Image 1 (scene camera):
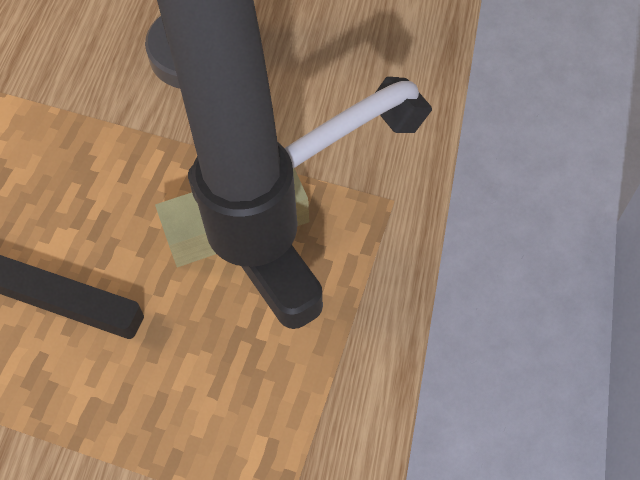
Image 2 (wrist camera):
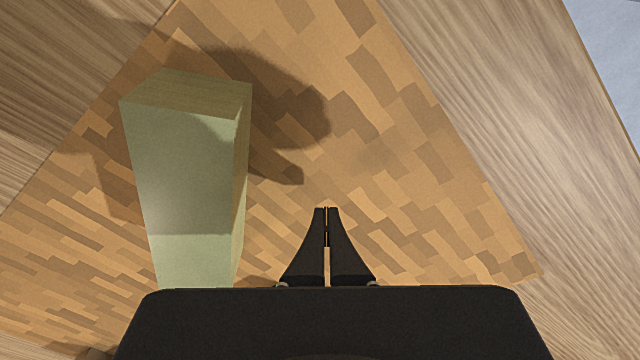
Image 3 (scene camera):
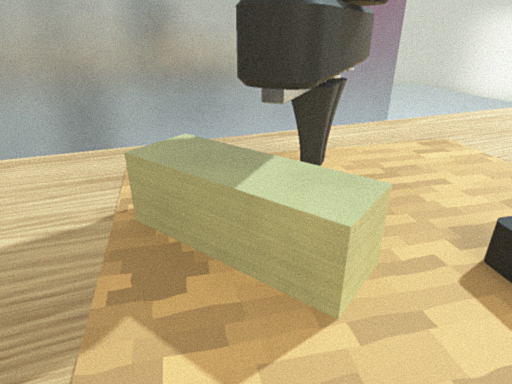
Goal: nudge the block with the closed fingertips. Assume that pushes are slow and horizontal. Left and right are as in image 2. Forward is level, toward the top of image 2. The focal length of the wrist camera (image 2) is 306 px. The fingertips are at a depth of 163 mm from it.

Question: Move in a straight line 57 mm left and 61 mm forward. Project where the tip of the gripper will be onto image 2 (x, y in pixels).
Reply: [189, 106]

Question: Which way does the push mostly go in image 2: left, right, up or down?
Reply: left

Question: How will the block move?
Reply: It slides, and turns counterclockwise by about 25° (seen from above).

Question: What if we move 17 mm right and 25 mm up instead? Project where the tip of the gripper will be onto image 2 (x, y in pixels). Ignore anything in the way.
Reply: [363, 252]

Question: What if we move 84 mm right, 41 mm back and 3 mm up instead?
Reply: [464, 268]

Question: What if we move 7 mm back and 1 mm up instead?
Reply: [326, 225]

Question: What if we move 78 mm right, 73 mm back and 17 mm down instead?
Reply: [433, 272]
